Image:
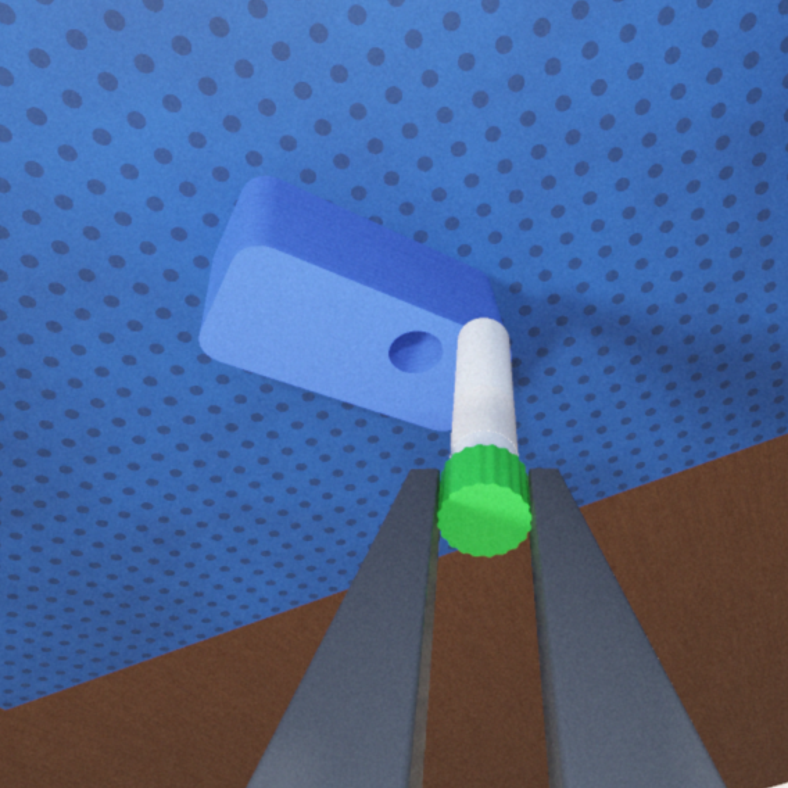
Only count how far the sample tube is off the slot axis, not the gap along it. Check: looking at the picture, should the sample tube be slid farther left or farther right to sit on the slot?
Farther left

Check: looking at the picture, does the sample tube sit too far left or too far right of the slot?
Too far right

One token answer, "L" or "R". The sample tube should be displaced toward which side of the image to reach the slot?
L

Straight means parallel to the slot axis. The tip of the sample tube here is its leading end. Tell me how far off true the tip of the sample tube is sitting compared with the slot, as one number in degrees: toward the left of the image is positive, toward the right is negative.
-7°

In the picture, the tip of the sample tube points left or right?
right

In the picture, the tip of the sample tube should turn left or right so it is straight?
left

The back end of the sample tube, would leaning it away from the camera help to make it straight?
Yes

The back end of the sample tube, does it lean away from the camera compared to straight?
No

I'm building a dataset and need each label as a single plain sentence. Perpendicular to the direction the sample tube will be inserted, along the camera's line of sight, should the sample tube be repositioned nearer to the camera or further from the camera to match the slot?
It should be repositioned further from the camera.

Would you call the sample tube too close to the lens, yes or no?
Yes

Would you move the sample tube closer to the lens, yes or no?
No
